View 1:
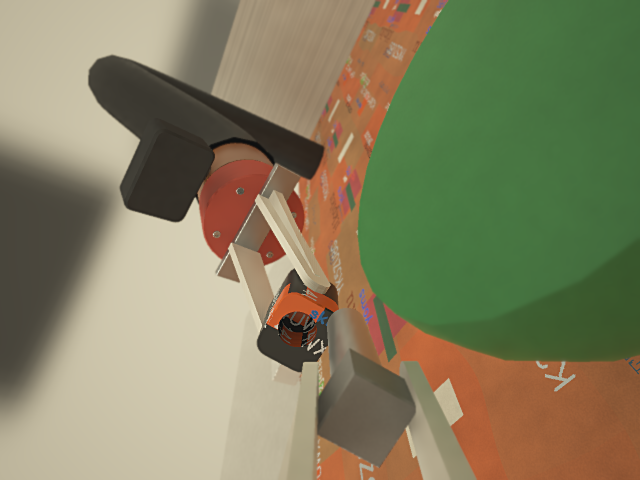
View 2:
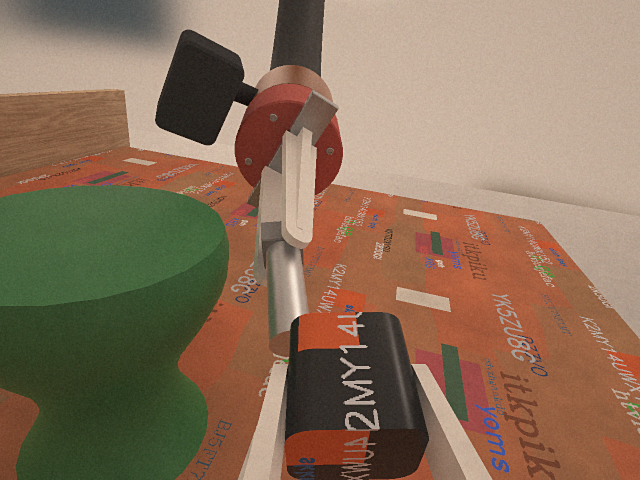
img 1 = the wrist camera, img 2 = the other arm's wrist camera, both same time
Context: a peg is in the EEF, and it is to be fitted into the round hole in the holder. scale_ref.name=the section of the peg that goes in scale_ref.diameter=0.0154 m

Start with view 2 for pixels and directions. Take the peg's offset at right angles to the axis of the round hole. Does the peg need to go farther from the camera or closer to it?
Closer to the camera, by 14.1 mm.
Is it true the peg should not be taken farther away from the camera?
Yes
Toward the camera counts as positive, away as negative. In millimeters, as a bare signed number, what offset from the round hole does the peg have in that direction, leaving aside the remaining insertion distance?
-14.1
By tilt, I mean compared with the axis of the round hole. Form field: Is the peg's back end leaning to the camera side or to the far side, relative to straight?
The back end leans 2° to the camera side.
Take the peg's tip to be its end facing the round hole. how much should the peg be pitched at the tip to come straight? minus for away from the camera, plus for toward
+2°
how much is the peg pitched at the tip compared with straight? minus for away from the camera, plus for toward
-2°
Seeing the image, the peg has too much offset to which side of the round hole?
The left
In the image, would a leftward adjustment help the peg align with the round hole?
No
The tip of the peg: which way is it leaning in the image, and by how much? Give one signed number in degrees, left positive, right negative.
-6°
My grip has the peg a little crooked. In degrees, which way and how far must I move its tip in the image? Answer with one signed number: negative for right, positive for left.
6°
